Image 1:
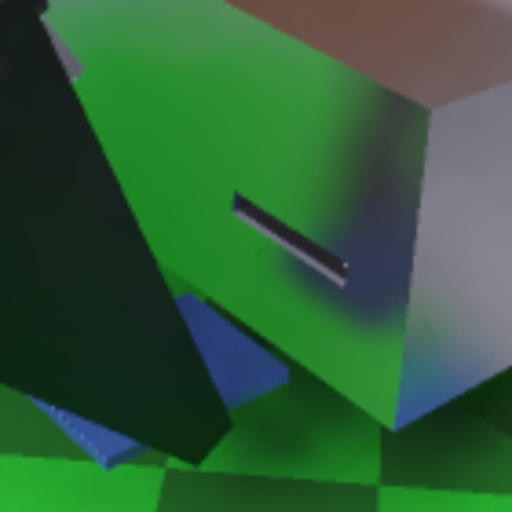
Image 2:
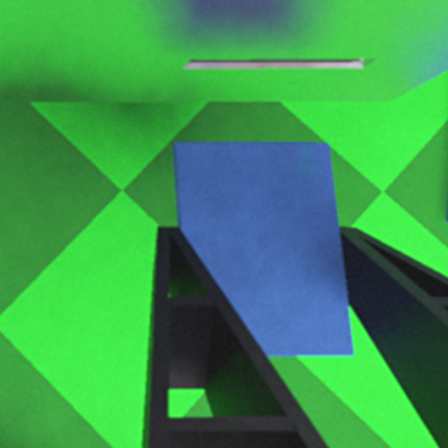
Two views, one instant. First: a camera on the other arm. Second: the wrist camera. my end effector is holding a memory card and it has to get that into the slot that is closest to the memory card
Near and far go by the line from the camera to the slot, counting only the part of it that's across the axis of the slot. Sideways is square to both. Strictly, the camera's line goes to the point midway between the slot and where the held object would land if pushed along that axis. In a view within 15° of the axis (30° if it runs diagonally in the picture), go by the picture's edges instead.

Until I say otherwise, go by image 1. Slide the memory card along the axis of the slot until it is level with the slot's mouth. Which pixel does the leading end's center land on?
(280, 316)
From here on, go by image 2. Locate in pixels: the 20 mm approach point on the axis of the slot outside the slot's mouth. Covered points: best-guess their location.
(293, 202)
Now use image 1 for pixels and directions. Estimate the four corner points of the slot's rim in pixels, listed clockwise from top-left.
(236, 195), (343, 265), (341, 281), (235, 211)
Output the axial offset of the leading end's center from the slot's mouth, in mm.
8.4 mm
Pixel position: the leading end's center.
(238, 335)
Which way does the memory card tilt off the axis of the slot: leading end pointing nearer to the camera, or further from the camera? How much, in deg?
0 degrees
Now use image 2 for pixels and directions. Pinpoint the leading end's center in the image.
(249, 143)
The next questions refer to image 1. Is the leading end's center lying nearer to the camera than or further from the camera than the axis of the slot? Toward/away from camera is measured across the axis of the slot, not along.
Further
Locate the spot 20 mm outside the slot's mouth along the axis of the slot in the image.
(180, 280)
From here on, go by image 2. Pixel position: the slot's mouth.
(278, 63)
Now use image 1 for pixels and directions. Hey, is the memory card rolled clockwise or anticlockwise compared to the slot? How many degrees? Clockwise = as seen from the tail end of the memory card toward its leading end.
Clockwise, 2 degrees
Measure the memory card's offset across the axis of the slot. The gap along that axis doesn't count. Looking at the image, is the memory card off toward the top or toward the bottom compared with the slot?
It's off toward the bottom of the image.
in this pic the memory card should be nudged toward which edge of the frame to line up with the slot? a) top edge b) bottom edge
a
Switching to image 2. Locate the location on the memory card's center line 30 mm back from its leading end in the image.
(268, 341)
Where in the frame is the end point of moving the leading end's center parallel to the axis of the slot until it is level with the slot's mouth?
(245, 91)
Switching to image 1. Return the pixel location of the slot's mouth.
(287, 237)
